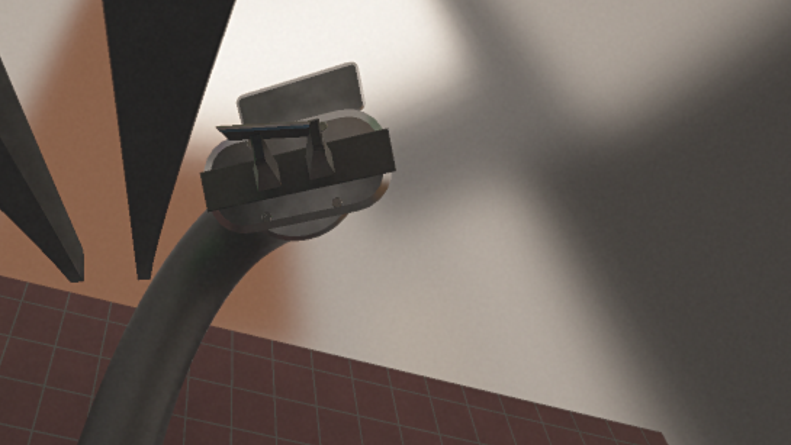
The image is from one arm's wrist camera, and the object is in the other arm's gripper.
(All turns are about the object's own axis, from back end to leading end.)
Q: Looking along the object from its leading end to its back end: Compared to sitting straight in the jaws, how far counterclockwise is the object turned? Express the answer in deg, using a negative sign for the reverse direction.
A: -11
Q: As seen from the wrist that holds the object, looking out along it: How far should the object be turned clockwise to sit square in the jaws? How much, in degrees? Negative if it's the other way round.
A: 11
